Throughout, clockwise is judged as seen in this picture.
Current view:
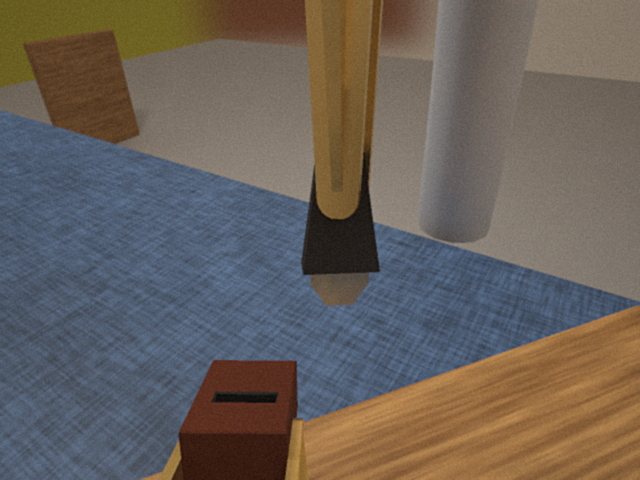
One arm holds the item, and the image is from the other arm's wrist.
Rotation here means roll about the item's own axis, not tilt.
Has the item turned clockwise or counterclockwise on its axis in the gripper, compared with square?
Counterclockwise
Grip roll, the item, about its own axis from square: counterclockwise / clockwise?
Counterclockwise
